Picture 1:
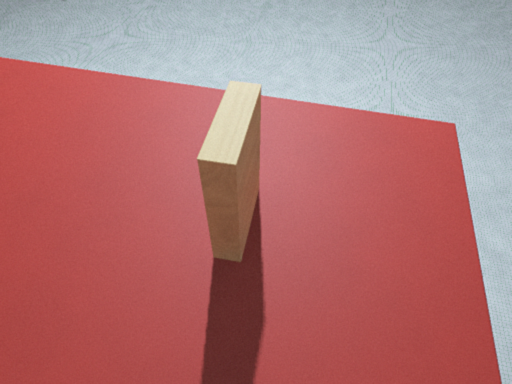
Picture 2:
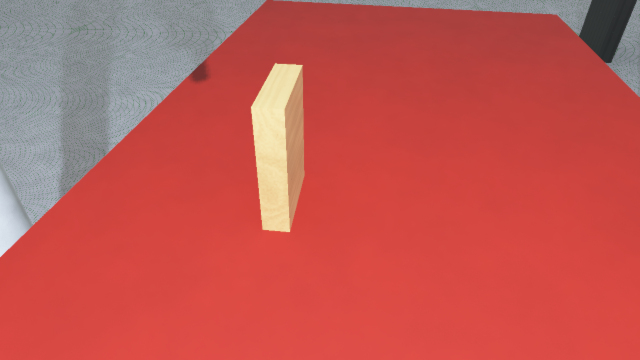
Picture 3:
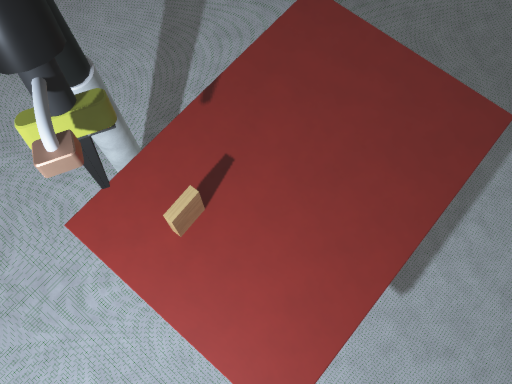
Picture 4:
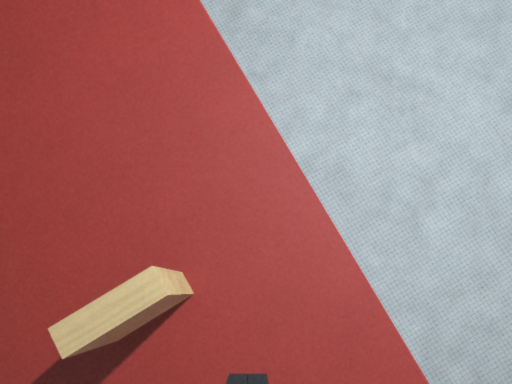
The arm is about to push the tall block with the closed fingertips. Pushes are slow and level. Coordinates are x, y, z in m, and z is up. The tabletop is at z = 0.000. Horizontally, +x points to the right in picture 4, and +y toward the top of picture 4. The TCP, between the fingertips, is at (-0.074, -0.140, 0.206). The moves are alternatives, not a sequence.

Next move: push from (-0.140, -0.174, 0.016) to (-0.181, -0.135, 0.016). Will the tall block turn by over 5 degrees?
Yes

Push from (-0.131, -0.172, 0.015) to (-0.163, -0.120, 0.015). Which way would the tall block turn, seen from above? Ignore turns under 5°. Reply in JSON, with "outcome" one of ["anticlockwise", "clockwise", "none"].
{"outcome": "clockwise"}

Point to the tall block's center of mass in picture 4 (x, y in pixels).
(132, 308)
